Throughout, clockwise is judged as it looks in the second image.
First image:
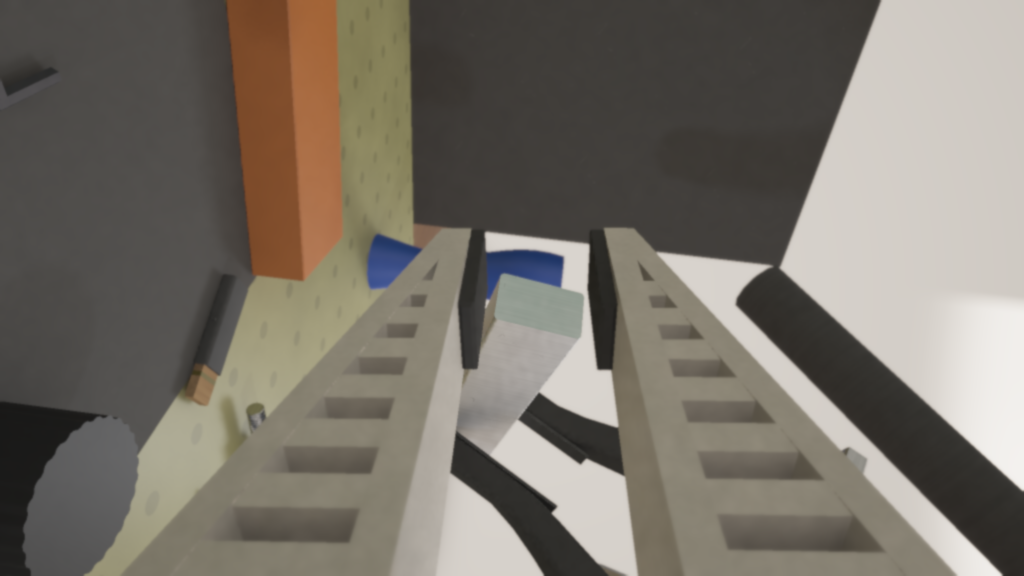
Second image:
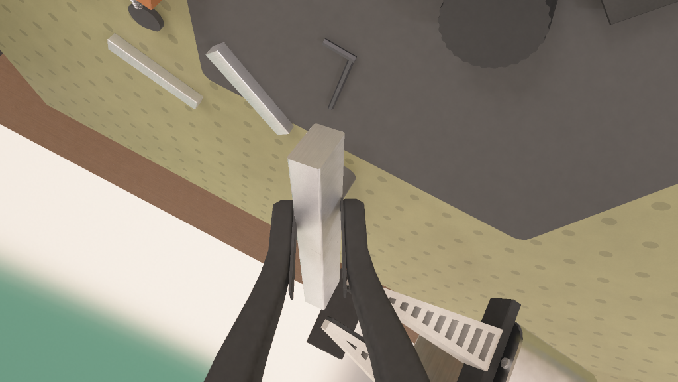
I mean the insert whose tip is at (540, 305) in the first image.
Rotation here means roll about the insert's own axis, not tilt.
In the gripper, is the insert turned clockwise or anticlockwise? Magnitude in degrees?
Clockwise, 26.5°
